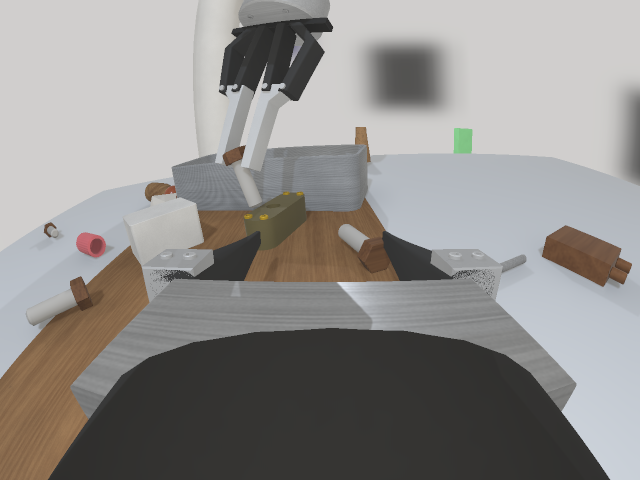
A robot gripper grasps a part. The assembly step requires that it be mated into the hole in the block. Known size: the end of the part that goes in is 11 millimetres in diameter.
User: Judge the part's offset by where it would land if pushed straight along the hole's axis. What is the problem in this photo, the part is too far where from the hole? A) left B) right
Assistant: A
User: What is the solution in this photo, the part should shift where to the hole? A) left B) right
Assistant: B
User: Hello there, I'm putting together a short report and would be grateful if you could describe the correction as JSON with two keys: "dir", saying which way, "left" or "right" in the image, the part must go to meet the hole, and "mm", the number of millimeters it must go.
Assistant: {"dir": "right", "mm": 12.6}
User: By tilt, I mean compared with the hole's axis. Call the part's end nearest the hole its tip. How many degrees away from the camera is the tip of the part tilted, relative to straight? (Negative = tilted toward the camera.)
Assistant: -10°
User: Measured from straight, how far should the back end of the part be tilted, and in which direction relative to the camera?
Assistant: 10°, toward the camera
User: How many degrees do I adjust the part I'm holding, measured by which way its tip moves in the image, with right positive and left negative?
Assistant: -15°
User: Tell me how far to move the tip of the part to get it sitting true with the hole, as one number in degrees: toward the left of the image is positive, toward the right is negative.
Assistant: 15°
